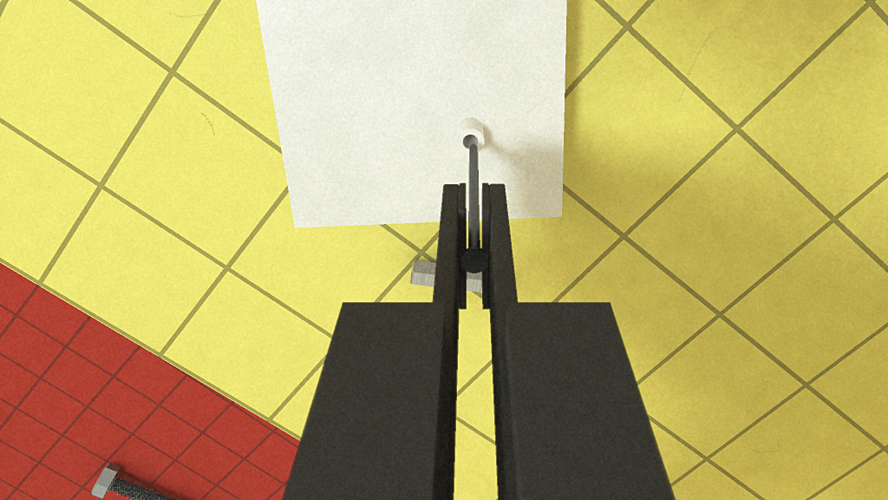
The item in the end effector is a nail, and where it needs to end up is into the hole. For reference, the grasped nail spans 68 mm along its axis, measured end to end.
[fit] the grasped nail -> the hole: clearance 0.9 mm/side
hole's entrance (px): (470, 142)
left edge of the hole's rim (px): (462, 142)
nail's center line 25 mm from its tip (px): (473, 177)
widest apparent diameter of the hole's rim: 15 px
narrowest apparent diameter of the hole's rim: 14 px
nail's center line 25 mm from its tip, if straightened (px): (474, 177)
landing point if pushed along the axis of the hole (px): (473, 142)
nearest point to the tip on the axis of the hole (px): (470, 144)
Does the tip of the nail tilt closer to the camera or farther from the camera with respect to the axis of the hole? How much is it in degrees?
0°
